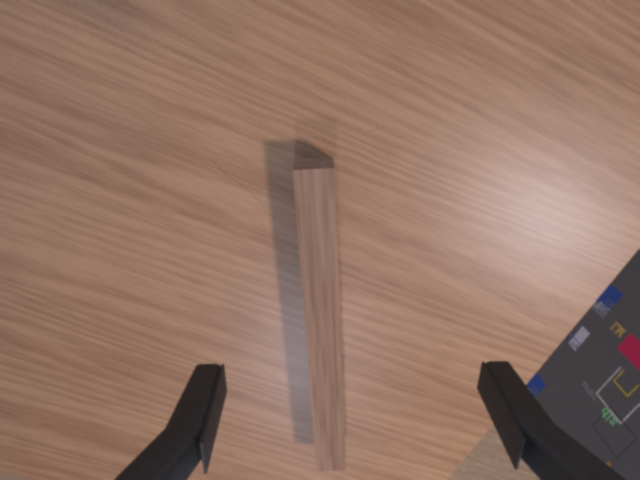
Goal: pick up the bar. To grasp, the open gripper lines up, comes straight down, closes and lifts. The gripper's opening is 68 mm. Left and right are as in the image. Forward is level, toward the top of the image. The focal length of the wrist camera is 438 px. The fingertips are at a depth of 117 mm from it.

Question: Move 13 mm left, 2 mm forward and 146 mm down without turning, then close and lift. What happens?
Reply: The fingers miss it, and close on air.
